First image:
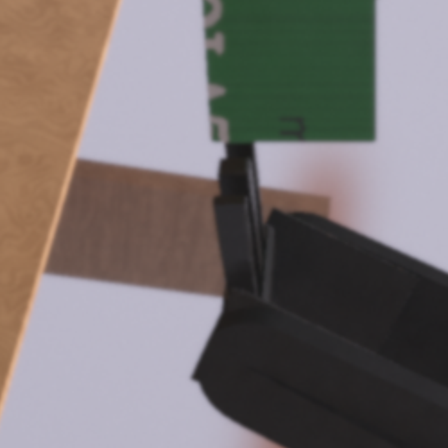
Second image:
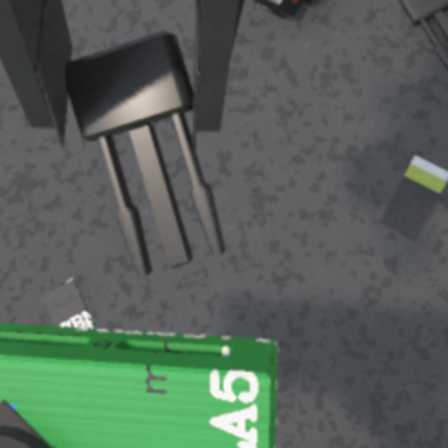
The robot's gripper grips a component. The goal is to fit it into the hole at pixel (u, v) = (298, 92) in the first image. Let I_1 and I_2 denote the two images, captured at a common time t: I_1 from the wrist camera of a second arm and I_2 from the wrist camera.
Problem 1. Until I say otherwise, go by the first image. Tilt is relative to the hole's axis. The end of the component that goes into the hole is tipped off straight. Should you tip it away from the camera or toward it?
away

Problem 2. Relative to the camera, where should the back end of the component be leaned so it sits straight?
Toward the camera

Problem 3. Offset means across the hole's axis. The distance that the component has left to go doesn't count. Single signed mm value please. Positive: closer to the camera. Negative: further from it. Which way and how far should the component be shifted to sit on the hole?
2

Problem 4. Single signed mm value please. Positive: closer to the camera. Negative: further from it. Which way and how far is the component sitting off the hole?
-2

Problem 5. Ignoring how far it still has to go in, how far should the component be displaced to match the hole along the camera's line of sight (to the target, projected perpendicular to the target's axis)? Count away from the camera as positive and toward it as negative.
-2 mm

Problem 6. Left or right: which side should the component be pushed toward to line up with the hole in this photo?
right

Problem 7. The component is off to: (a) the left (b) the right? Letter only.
a

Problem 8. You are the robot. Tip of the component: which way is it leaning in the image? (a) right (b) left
b
